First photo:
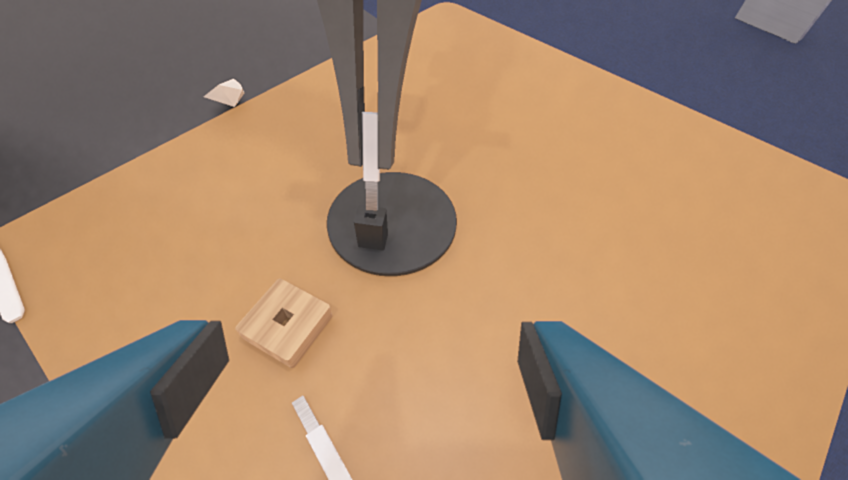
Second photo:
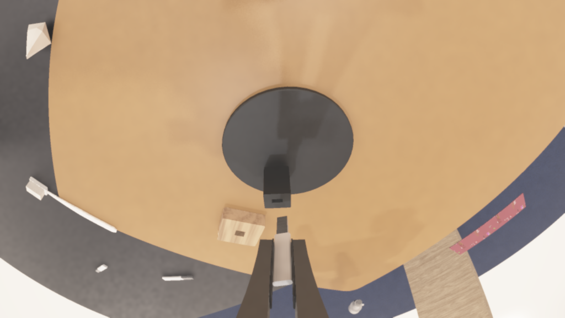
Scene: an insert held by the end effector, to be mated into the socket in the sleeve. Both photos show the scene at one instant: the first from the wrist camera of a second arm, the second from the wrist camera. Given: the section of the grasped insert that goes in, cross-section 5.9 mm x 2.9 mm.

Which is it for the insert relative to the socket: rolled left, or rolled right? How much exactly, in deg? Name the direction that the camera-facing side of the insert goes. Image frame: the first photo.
Hard to tell from this view: somewhere between 17° left and 13° right. A closer look or another angle would help.
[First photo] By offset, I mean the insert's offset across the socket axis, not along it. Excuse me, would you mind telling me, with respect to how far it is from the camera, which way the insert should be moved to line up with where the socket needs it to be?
Farther from the camera
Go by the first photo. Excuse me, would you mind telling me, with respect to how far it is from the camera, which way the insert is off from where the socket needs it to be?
Too near the camera
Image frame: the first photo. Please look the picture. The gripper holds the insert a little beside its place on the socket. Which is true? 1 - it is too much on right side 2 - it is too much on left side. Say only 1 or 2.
1
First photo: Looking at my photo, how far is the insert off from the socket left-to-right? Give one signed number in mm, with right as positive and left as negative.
+1.3 mm
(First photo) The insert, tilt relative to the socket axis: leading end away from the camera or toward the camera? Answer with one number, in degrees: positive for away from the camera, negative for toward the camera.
-21
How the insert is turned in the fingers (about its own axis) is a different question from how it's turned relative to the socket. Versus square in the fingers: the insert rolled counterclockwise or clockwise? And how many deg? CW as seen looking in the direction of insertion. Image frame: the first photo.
Unclear from this view: probably between 4° counterclockwise and 33° counterclockwise. I'd look again from closer, or from another side.
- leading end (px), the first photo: (371, 208)
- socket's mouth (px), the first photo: (370, 215)
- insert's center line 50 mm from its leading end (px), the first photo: (370, 115)
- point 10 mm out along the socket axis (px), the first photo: (368, 203)
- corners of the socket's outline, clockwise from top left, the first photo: (365, 212), (376, 213), (375, 218), (364, 216)
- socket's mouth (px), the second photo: (277, 201)
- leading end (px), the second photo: (282, 218)
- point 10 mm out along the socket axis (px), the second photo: (277, 214)
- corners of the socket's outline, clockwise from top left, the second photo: (272, 199), (282, 199), (282, 202), (272, 203)
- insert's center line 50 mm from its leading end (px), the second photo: (282, 281)
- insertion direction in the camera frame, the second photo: [-0.03, -0.65, 0.76]
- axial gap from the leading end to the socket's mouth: 10.2 mm
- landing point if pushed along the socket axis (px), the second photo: (281, 204)
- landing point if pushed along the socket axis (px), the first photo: (373, 220)
